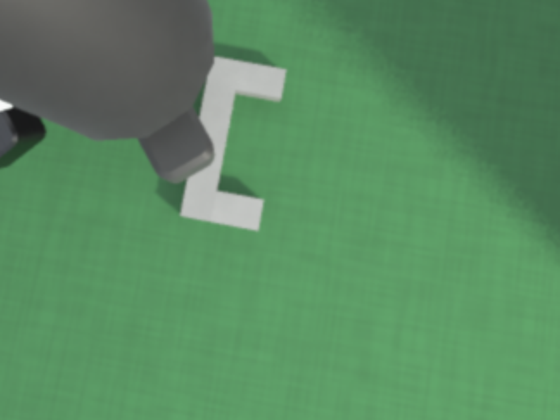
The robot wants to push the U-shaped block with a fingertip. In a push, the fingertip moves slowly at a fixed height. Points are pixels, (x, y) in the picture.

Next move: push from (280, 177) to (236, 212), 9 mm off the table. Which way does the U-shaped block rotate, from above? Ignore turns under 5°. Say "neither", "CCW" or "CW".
CW
